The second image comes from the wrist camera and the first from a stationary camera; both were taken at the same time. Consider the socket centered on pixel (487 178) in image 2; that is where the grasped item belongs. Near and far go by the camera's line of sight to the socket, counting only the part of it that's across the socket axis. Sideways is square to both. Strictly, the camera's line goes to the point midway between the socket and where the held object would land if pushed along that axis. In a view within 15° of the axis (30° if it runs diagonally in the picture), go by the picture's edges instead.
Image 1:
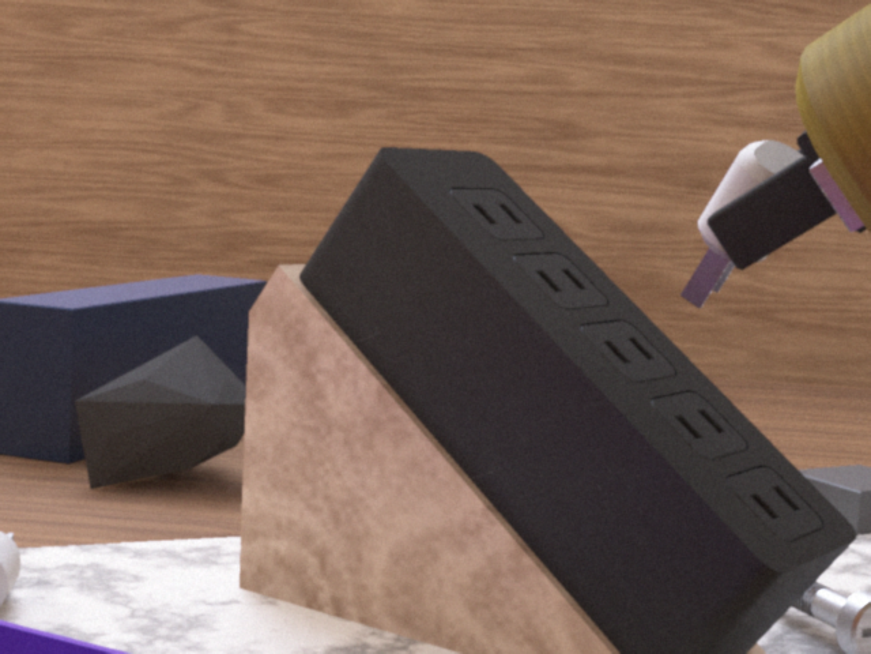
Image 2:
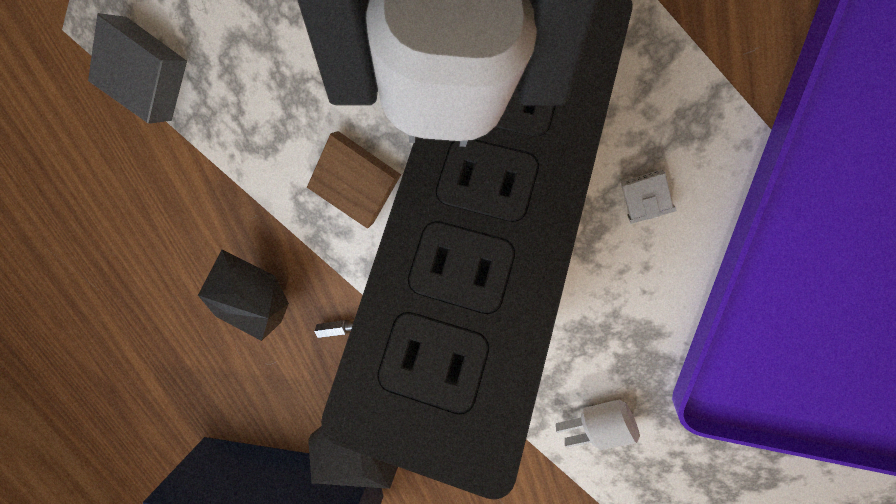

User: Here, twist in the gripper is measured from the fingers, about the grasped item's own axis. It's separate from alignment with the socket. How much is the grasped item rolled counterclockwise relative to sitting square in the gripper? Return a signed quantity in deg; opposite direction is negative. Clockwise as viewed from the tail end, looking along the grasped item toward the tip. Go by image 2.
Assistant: -3
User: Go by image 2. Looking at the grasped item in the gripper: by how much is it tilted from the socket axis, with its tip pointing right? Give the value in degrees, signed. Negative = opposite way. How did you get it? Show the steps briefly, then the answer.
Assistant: Tip at (437, 133)
30 mm back along its center line: (447, 66)
If it were straight, that would be at (421, 51)
The difference has a component of 24.3 px right
At about 5.62 px/mm, that's 24.3 / 5.62 = 4.3 mm
Its tail end leans asin(4.3 / 30) = 8° that way, so its tip points left
Answer: -8
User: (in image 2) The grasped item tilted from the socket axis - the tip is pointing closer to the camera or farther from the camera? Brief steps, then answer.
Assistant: If it were straight, the grasped item would be seen about 28° from end-on
It's seen about 23° from end-on
Its tail end leans 28 - 23 = 5° closer to the camera, so its tip points farther from the camera
Answer: farther
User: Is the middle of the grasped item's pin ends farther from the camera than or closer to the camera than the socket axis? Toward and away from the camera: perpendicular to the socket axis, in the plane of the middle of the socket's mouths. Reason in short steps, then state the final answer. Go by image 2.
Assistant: Image 2: tip at (437, 133), socket at (487, 178)
Image 1: tip at (699, 294), socket at (629, 350)
Let g be the gap along the axis, d the offset away from image 2's camera, and s the offset to the right in image 2
s ≈ -12.5 mm
In image 2 it looks 10.5 mm out along the axis: 0.37 g + 0.92 d + 0.13 s = 10.5
In image 1 it looks 23.0 mm out along the axis: 0.92 g - 0.39 s = 23.0
Solving: g = 19.7 mm, d = 5.3 mm
Answer: farther
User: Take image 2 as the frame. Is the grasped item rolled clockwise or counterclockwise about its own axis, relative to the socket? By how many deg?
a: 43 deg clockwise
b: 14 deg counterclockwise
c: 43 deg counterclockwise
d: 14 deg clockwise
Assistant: b
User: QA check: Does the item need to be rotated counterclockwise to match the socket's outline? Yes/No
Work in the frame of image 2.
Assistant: No
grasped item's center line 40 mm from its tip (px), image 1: (774, 173)
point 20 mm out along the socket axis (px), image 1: (673, 293)
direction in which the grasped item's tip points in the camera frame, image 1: [-0.38, 0.74, 0.56]
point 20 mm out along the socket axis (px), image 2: (489, 147)
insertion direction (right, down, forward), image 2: [0.07, 0.19, 0.98]
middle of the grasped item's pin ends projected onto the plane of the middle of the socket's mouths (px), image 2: (444, 165)
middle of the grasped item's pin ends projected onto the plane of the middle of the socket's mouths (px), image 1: (655, 348)
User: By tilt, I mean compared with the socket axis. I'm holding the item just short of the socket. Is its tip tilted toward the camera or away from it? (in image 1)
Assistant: Away from the camera.
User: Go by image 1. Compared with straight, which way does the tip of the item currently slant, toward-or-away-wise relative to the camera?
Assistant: Away from the camera
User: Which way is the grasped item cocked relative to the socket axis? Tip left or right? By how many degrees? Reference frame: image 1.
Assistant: right, 6 deg
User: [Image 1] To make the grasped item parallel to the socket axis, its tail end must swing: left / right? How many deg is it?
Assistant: right, 6 deg
